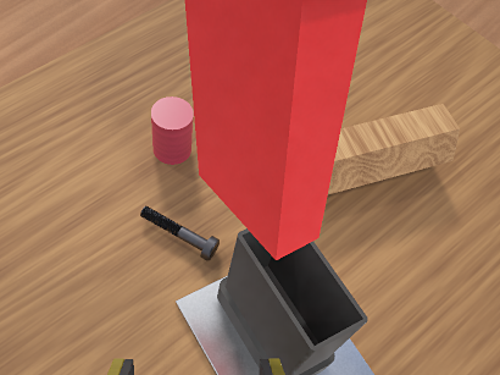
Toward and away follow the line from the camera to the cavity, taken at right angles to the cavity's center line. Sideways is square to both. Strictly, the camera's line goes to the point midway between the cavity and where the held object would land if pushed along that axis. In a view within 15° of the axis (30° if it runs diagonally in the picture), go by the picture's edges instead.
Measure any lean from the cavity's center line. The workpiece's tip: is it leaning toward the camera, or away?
toward
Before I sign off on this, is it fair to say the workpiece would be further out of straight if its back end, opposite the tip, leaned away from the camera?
Yes
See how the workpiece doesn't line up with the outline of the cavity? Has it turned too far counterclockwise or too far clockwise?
counterclockwise
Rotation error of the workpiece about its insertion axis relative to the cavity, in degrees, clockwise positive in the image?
-2
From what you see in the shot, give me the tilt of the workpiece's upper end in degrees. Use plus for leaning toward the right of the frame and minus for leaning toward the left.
-11°
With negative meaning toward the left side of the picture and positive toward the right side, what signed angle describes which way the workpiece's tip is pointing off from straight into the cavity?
+11°
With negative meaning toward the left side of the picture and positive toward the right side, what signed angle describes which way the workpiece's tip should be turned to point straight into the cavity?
-11°
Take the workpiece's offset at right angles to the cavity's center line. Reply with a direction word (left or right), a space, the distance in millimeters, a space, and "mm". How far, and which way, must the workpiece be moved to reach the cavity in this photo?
right 17.4 mm
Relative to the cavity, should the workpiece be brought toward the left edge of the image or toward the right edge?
It should be brought toward the right edge.
